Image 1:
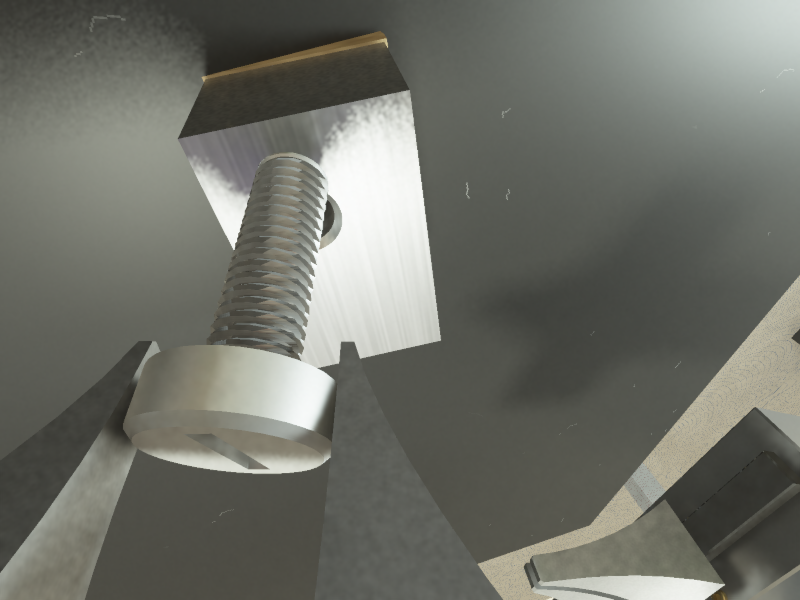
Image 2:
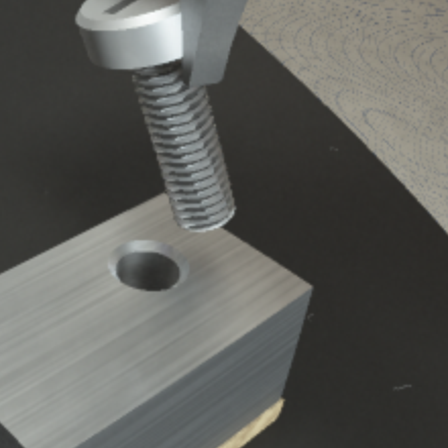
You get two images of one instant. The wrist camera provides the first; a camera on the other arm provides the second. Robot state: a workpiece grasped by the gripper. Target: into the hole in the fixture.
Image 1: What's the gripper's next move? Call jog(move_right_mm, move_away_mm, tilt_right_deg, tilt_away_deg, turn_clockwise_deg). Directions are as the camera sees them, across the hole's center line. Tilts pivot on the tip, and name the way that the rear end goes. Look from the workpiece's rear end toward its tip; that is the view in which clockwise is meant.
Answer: jog(2.3, 16.6, 8, -16, 0)
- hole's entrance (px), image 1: (303, 220)
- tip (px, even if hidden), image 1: (293, 179)
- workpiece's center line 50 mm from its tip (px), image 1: (244, 399)
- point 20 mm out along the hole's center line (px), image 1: (304, 268)
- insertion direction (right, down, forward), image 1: [-0.16, -0.67, 0.72]
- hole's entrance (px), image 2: (148, 264)
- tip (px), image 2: (205, 213)
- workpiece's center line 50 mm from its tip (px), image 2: (152, 29)
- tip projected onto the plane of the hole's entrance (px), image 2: (200, 244)
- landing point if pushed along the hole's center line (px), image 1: (293, 159)
